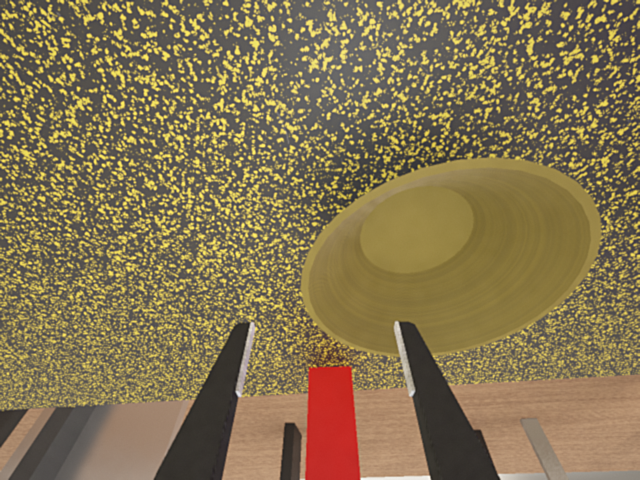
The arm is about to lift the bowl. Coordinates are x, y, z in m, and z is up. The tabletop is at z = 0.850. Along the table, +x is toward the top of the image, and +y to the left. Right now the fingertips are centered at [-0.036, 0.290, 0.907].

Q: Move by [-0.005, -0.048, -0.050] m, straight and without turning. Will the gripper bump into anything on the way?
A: Yes.

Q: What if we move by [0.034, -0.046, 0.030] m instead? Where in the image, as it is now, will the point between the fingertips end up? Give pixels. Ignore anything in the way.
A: [481, 348]

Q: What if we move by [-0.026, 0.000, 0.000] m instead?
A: [323, 353]
